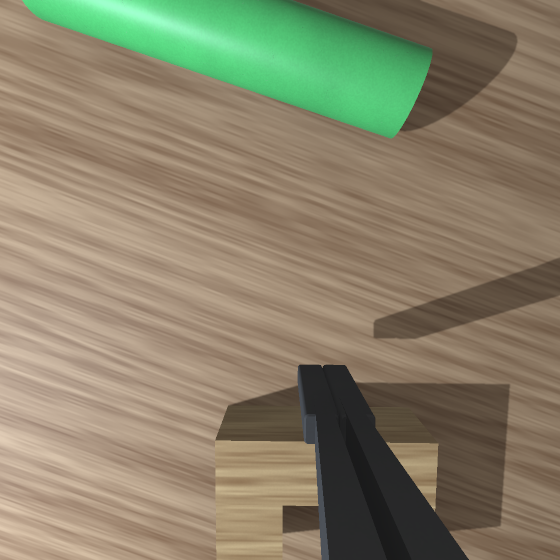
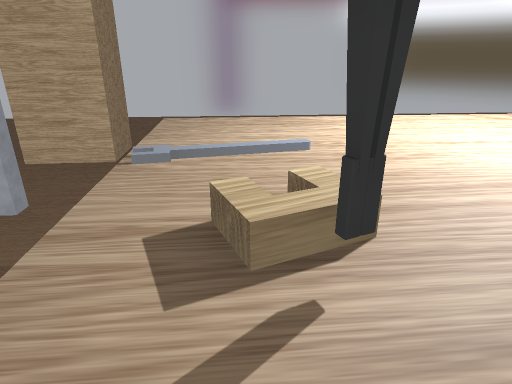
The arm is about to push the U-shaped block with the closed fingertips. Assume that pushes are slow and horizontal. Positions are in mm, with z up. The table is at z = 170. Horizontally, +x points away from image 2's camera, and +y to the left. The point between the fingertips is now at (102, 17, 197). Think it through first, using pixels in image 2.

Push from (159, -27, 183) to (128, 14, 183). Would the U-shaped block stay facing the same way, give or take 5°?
Center of mass: (293, 210)
Path: (393, 212) to (346, 232)
Looking along the push, its line passes 39 mm left of the center of mass.
Pushing on the left turns it clockwise.
Answer: No
